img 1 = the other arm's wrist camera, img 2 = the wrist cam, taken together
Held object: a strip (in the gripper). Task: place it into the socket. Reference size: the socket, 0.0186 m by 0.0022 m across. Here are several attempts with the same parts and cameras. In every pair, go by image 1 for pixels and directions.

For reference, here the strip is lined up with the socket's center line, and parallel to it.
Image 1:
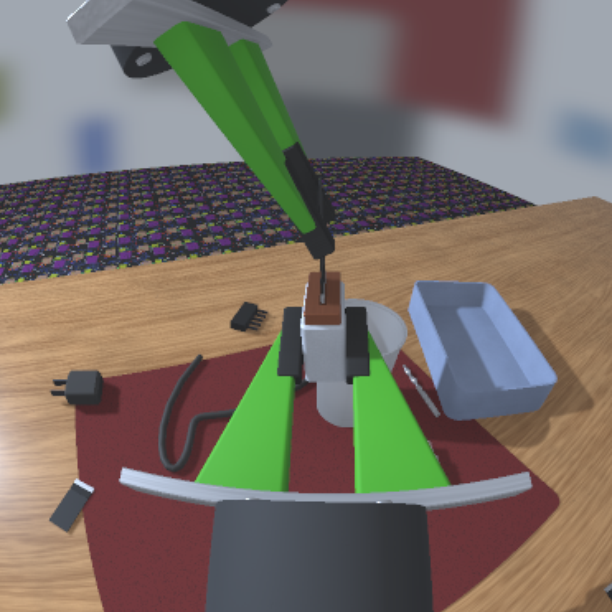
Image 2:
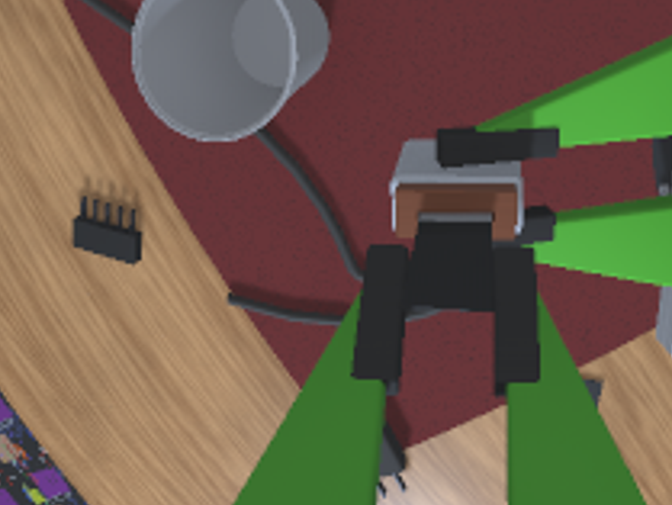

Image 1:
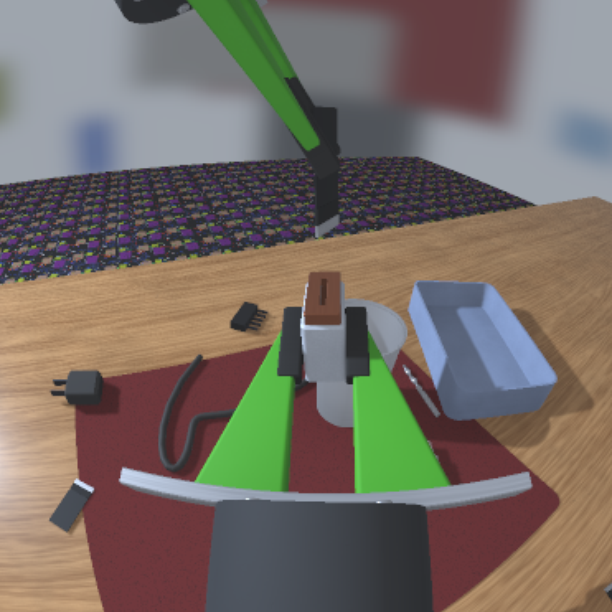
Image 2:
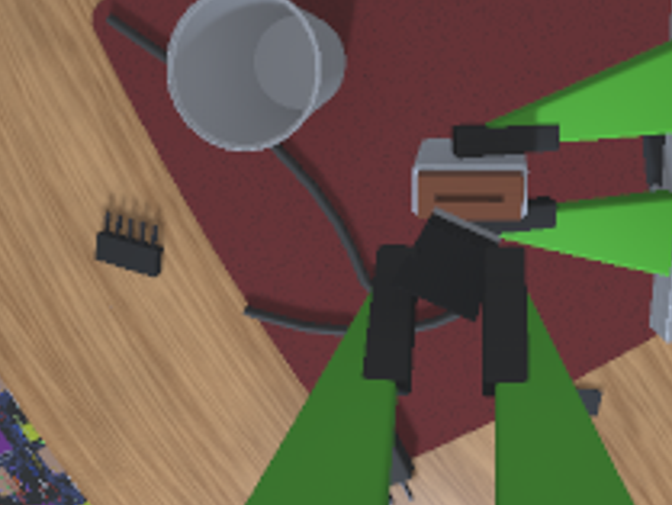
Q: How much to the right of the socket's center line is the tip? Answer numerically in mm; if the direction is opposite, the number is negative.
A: 2
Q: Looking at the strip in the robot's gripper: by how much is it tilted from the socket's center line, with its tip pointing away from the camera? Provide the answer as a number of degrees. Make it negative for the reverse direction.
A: -7
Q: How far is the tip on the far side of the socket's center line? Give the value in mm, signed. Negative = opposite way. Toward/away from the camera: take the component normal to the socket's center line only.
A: 0
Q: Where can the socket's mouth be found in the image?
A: x=323, y=290

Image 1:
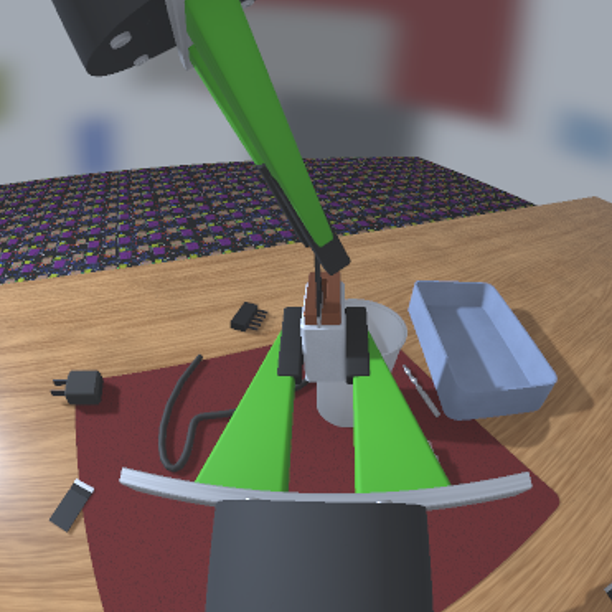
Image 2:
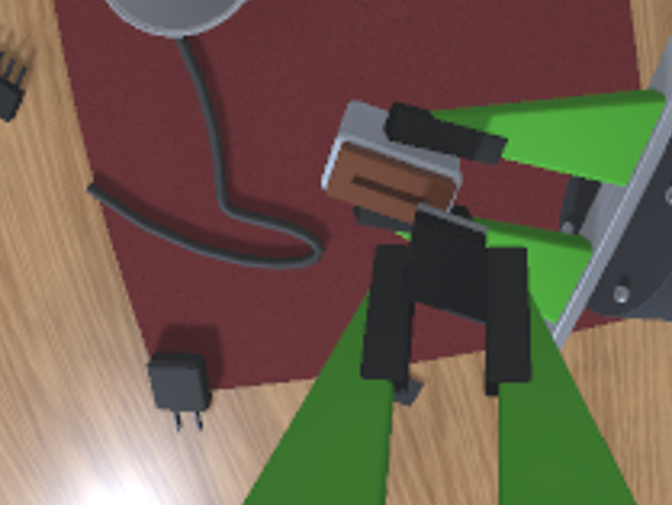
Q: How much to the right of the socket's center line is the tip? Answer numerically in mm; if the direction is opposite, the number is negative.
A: -2
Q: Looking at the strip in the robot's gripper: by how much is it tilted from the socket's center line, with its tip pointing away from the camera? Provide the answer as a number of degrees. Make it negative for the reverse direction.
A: -5
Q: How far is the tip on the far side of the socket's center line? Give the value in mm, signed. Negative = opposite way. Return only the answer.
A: -16
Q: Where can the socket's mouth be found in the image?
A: x=323, y=290
